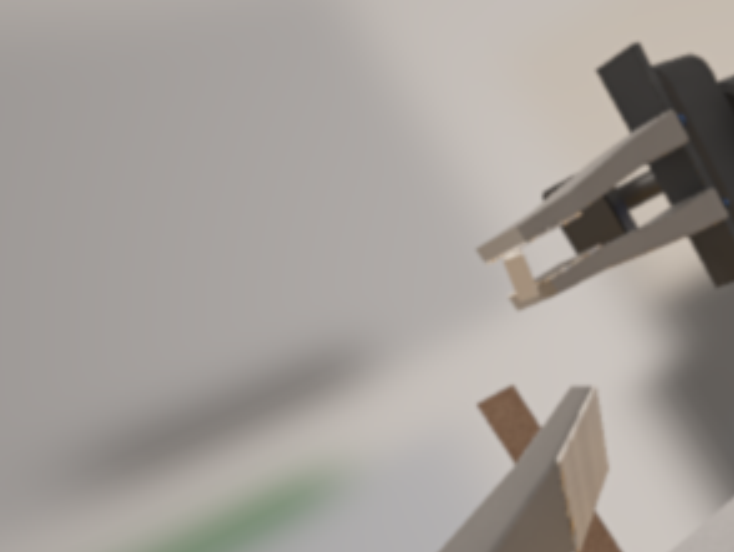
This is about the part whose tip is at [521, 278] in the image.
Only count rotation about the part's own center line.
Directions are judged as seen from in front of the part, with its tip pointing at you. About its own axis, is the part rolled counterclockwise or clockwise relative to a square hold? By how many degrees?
11 degrees clockwise

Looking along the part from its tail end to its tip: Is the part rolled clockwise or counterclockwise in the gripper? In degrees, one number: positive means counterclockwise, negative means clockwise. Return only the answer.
11

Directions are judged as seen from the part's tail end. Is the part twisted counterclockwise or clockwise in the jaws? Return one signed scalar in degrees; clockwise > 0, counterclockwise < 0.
-11

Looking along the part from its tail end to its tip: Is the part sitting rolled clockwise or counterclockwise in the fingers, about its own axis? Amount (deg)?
11 degrees counterclockwise
